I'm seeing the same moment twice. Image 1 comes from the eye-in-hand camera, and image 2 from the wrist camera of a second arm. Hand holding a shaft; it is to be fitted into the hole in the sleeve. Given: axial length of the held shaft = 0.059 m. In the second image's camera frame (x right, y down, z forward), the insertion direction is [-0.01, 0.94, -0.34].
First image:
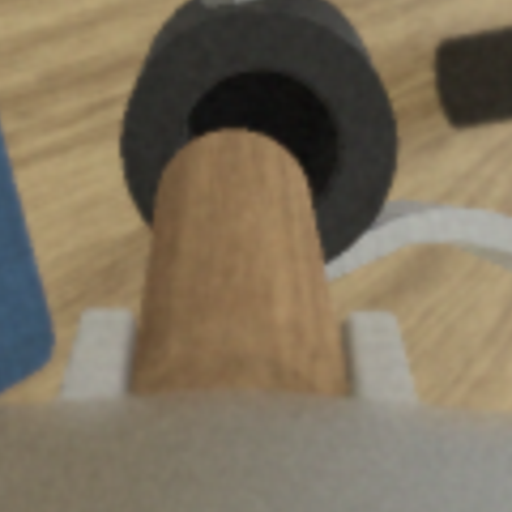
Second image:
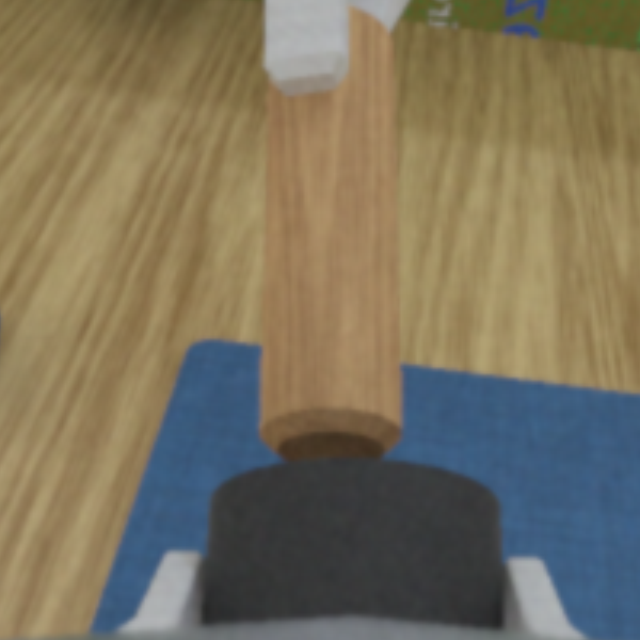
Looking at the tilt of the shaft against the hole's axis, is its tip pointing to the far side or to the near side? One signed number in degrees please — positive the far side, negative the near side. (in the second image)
1

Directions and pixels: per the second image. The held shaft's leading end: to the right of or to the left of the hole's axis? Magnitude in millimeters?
left, 2.9 mm

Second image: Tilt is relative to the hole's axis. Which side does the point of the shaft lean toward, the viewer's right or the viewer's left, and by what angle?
The viewer's right, 2°

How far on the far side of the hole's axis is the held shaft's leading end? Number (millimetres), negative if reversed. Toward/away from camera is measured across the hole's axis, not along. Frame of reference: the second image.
3.7

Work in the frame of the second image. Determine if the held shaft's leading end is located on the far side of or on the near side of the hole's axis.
far side
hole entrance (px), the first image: (260, 149)
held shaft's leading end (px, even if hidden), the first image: (233, 199)
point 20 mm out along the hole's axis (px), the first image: (261, 194)
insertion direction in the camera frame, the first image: [-0.06, -0.27, 0.96]
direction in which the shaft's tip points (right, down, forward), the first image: [-0.08, -0.29, 0.95]
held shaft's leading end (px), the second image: (331, 451)
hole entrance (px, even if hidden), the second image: (355, 509)
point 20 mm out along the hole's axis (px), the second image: (359, 347)
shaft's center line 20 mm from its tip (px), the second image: (331, 298)
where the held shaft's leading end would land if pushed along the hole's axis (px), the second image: (329, 519)
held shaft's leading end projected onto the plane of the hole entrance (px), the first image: (234, 180)
